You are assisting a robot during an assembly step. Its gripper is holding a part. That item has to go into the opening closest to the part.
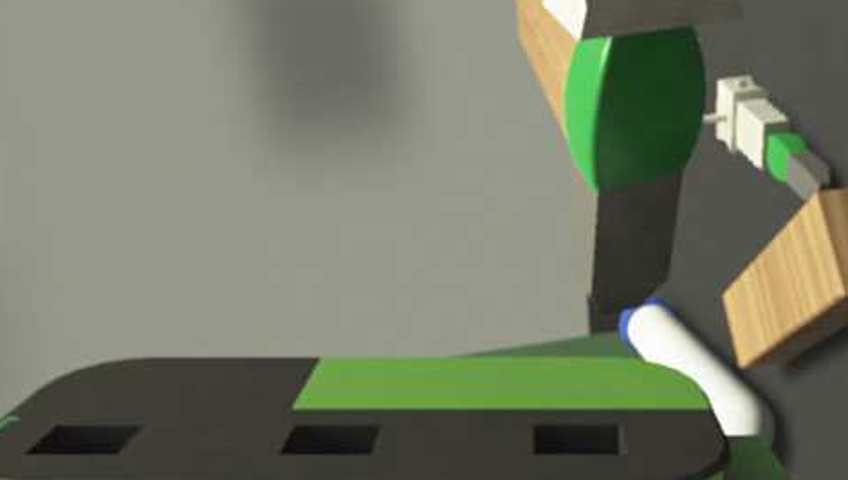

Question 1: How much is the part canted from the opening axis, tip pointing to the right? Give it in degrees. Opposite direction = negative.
-2

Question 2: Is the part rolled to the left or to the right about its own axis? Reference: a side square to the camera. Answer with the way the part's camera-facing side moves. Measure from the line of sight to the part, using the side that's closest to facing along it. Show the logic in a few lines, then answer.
Across its tip, its midline runs from (597, 307) to (633, 299)
Square to the camera, that would run from (595, 301) to (634, 305)
So it's rolled about 27° to the right
So: right

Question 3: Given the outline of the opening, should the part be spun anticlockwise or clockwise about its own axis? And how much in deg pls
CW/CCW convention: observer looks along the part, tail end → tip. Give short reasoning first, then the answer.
Across its tip, its midline runs from (597, 307) to (633, 299)
Matched to the opening, that would run from (595, 303) to (634, 303)
So it's rolled about 19° anticlockwise
So: clockwise, 19°

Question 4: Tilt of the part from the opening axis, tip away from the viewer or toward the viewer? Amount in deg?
away, 21°
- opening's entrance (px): (578, 438)
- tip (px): (615, 303)
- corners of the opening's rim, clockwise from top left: (534, 424), (619, 424), (626, 454), (535, 454)
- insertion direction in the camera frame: [0.00, 0.96, 0.29]
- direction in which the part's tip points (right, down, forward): [-0.01, 0.79, 0.62]
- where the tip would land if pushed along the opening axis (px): (611, 436)
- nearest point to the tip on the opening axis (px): (581, 304)
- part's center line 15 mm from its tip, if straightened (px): (620, 121)
